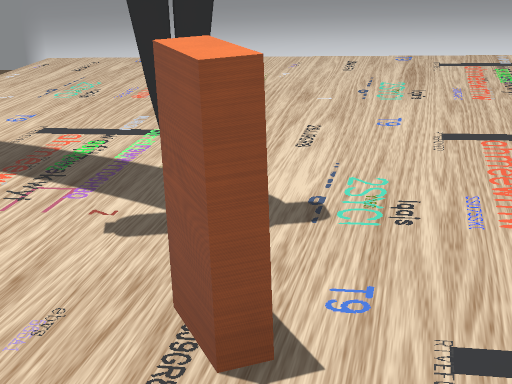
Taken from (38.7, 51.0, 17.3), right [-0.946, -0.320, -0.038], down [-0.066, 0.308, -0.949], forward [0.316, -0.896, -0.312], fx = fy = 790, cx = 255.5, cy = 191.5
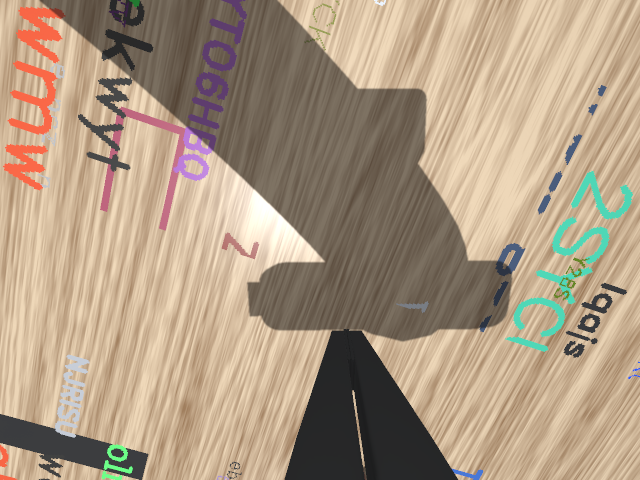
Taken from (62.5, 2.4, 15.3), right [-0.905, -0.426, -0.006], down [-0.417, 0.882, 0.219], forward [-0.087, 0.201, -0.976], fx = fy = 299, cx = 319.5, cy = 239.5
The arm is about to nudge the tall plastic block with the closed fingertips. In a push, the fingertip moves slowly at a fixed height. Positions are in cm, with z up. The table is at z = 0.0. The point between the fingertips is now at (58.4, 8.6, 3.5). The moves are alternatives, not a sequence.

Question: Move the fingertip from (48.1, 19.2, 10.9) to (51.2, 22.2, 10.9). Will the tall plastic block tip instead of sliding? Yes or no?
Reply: Yes

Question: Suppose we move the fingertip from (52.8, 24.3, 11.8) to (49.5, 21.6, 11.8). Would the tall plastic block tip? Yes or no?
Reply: Yes
